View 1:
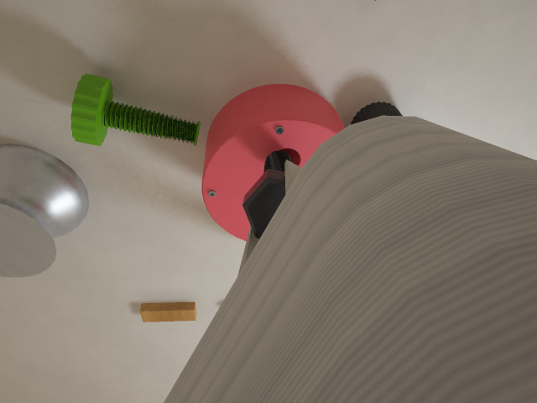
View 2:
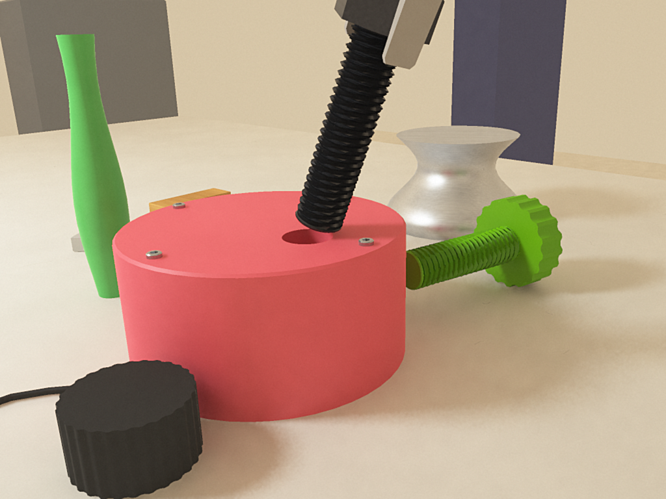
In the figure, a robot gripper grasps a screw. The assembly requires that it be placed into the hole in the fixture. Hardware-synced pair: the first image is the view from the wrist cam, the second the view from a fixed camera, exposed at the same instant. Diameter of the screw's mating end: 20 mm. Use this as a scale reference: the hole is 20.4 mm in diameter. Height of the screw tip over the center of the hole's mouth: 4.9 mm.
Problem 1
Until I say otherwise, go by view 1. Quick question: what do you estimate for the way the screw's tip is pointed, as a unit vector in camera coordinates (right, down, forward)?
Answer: [0.02, -0.34, 0.94]

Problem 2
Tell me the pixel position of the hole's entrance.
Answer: (286, 160)

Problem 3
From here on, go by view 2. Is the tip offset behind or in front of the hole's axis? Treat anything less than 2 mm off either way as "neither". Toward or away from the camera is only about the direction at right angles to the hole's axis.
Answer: behind

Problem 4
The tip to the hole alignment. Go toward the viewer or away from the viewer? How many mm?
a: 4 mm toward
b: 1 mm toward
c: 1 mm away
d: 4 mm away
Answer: a

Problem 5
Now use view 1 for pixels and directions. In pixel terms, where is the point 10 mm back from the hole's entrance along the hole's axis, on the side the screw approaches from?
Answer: (288, 168)

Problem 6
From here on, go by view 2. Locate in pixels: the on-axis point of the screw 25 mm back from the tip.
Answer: (336, 164)

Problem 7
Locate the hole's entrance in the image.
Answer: (307, 236)

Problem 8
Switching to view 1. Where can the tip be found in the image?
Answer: (278, 163)

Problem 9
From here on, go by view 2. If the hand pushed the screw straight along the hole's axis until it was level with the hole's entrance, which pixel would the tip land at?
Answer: (318, 233)

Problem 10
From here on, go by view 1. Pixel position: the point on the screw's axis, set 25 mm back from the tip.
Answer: (279, 173)

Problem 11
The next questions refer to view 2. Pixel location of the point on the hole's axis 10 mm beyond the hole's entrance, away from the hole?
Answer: (306, 211)

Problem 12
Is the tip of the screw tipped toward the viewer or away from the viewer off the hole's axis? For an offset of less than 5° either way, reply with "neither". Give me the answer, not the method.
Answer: away

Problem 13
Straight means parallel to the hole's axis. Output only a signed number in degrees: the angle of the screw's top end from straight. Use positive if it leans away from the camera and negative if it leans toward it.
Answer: -10

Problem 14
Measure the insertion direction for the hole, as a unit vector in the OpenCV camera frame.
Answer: [0.03, 0.95, 0.32]

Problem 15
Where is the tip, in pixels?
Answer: (318, 221)

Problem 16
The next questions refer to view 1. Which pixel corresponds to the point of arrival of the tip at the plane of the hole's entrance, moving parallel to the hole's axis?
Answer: (278, 160)

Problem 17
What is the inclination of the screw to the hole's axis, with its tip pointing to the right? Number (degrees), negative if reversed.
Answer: +1

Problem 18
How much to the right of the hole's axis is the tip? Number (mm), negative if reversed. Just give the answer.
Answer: -6

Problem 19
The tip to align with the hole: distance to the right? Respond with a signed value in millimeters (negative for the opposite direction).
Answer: +6
